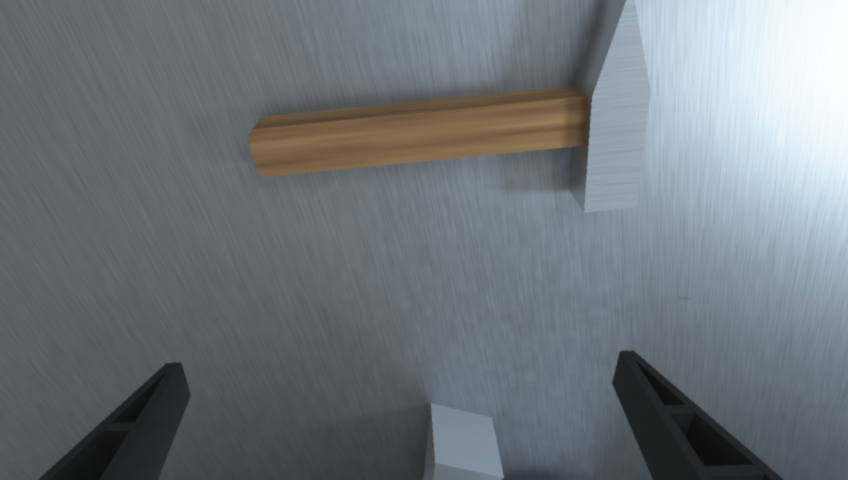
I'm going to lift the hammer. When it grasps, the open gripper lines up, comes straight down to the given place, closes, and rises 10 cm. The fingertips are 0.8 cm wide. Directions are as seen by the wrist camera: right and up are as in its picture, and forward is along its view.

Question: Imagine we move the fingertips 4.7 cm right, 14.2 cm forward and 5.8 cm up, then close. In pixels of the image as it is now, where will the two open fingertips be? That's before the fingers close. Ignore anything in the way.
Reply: (428, 170) and (606, 168)

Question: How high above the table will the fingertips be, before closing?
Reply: 1.7 cm

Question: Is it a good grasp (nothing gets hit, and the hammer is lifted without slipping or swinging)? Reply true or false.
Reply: false

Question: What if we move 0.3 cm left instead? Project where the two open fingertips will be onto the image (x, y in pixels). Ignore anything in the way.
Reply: (168, 379) and (598, 367)

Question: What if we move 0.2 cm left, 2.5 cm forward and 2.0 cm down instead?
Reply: (226, 435) and (570, 424)

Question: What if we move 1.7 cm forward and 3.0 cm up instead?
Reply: (220, 224) and (589, 218)

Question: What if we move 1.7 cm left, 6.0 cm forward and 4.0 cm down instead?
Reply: (218, 459) and (489, 450)

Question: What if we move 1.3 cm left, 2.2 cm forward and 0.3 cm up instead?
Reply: (175, 342) and (528, 334)
